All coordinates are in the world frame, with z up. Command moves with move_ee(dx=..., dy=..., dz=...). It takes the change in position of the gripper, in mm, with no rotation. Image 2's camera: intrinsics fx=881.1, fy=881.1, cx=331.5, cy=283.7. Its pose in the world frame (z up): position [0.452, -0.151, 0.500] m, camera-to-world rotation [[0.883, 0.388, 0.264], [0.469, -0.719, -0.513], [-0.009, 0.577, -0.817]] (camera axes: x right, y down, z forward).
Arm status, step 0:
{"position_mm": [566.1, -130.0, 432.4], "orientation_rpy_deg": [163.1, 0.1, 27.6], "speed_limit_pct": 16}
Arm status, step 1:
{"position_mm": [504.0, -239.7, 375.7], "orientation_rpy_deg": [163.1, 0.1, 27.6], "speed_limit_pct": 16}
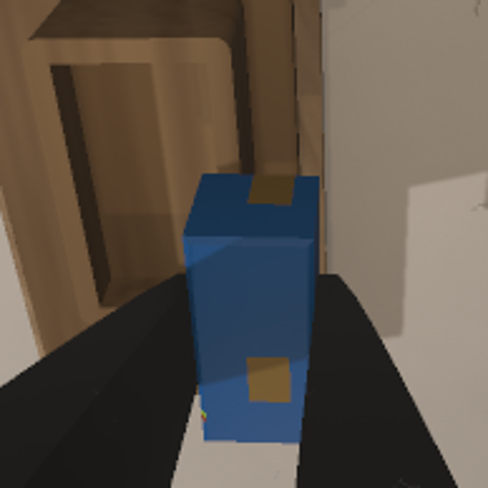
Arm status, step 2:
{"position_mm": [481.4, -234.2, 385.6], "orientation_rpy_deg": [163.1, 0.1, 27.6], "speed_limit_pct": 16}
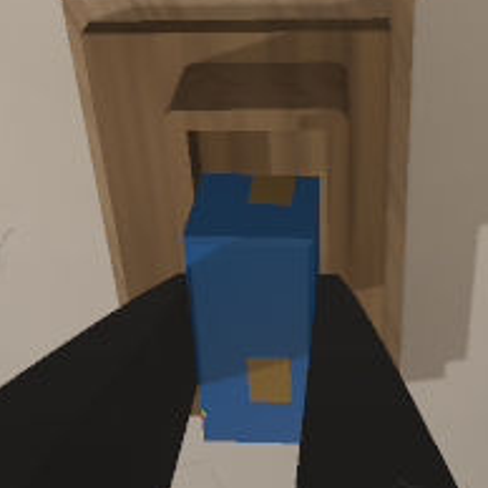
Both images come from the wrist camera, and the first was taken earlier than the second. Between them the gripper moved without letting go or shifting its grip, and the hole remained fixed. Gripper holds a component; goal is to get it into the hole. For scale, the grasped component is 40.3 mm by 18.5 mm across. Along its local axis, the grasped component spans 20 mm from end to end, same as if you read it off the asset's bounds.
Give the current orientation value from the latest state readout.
[163.1, 0.1, 27.6]

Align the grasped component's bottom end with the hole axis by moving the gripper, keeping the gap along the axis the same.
move_ee(dx=-1.0, dy=-0.6, dz=0.0)

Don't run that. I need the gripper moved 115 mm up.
move_ee(dx=0.0, dy=0.0, dz=115.0)
